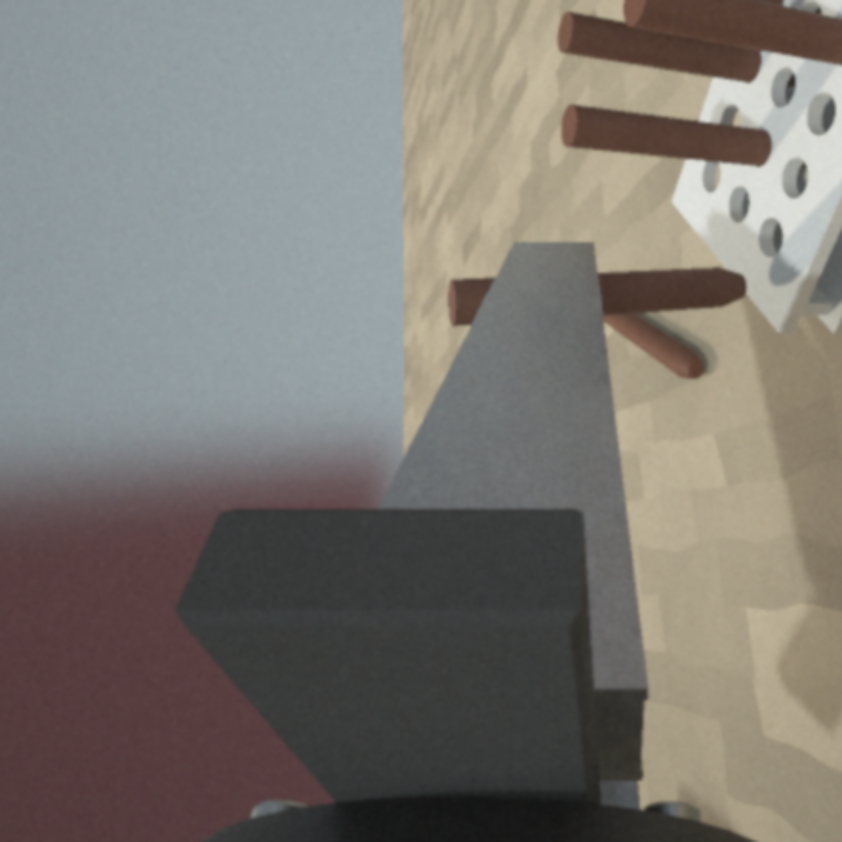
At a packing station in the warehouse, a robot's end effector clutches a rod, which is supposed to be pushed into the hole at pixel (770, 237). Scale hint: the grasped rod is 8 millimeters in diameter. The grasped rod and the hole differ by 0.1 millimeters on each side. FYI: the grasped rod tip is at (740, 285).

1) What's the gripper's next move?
Swing the rod's tail end 4 degrees up in the image and 3 degrees closer to the camera, pivoting on its tip. Move the rod 10.0 mm up in the image and 1.7 mm closer to the camera. Then slide it straight in.
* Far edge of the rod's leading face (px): (733, 285)
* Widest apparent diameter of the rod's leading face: 25 px
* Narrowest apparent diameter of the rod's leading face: 13 px
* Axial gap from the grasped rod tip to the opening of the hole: 6.0 mm
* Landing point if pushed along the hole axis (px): (764, 286)
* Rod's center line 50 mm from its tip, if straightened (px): (497, 281)
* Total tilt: 5 degrees
